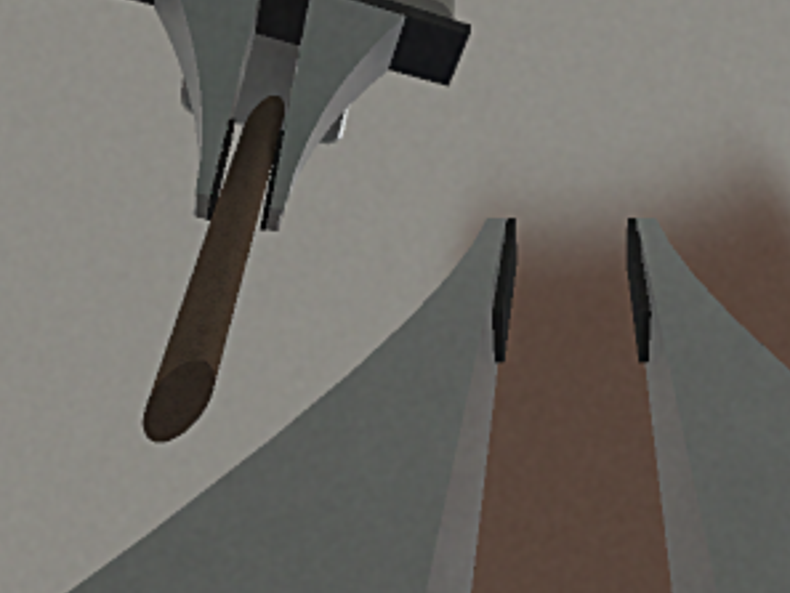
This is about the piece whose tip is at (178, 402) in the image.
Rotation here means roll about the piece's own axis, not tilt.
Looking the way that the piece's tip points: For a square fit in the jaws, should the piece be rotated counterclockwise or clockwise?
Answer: Clockwise

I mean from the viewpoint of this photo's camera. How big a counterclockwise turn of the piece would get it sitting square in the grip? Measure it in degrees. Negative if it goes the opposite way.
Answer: +14.4
